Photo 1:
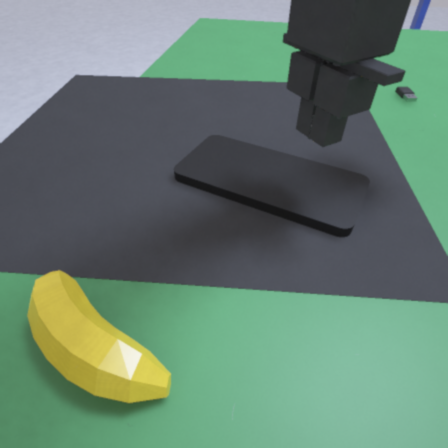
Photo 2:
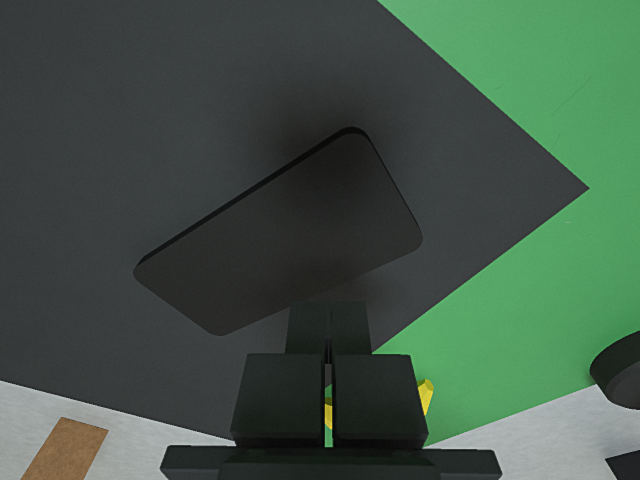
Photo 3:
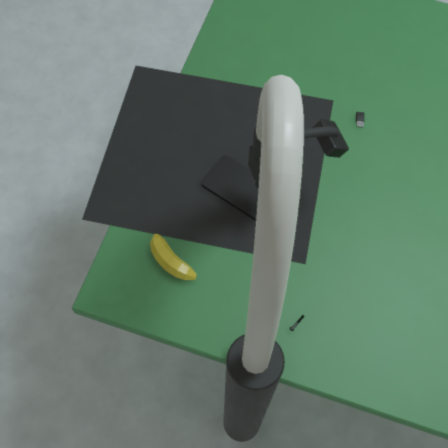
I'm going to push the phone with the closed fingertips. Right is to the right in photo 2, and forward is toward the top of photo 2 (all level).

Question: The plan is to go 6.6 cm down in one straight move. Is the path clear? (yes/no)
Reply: no
